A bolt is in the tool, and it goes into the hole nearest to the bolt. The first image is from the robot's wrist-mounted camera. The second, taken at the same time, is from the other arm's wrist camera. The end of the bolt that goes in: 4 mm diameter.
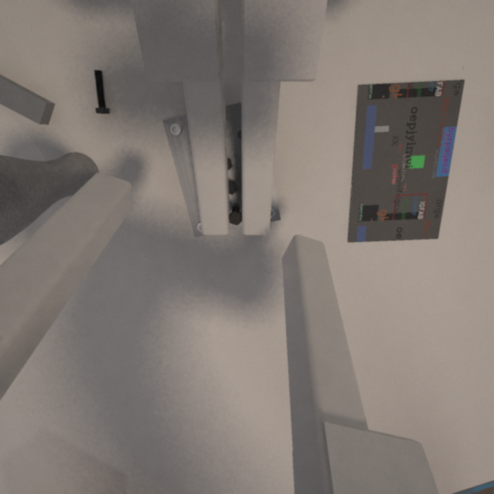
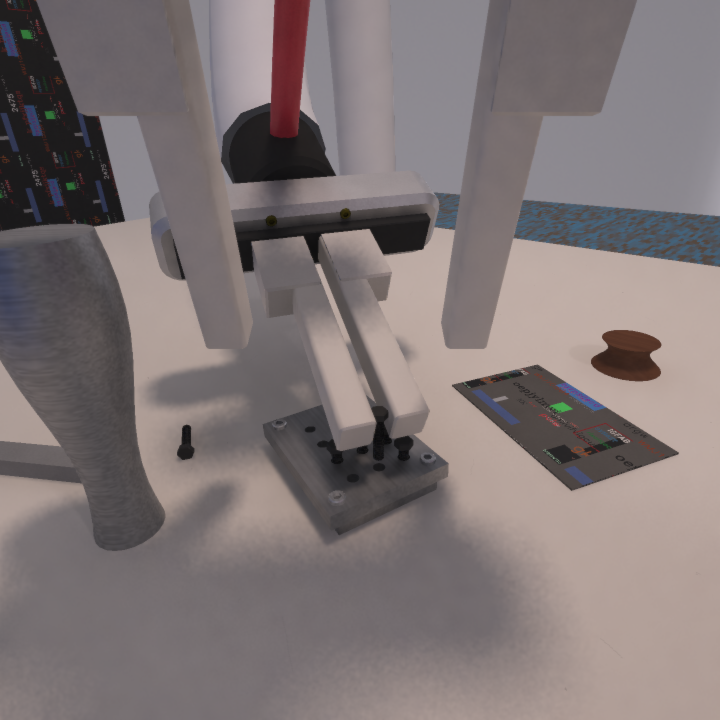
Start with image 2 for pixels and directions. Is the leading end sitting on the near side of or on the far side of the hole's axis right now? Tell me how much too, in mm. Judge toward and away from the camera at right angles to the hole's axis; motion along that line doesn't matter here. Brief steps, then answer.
Image 2: leading end at x=378, y=457, hole at x=379, y=467
Image 1: leading end at x=235, y=209, hole at x=236, y=207
Let g be the gap along the axis, d the offset away from image 2's camera, and s the offset to the right in image 2
s ≈ -0.1 mm
In image 2 it looks 3.4 mm out along the axis: 0.77 g + 0.63 d = 3.4
In image 1 it looks 1.1 mm out along the axis: 0.23 g - 0.95 d + 0.21 s = 1.1
Solving: g = 4.5 mm, d = -0.1 mm
Answer: near side, 0.1 mm
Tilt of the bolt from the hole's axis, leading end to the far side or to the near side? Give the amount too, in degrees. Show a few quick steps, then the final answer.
If it were straight, the bolt would be seen about 52° from end-on
It's seen about 53° from end-on
Its tail end leans 53 - 52 = 1° to the far side, so its leading end points to the near side
Answer: near side, 1°
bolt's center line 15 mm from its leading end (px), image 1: x=235, y=216
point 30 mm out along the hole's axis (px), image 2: x=377, y=396
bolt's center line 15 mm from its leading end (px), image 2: x=378, y=422
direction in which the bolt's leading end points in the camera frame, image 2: [0.02, 0.90, 0.43]
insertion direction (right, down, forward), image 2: [0.04, 0.89, 0.45]
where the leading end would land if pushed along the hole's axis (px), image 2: x=378, y=467
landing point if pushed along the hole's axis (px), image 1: x=235, y=207
